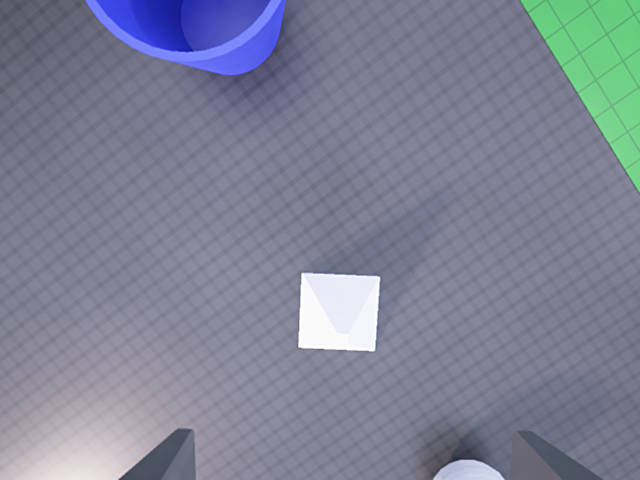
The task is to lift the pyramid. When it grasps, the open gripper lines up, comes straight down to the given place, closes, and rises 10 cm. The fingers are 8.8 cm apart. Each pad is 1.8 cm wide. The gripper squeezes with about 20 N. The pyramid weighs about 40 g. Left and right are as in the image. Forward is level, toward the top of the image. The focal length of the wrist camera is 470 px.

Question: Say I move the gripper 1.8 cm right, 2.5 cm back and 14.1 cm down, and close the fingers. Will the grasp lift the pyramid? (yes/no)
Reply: yes
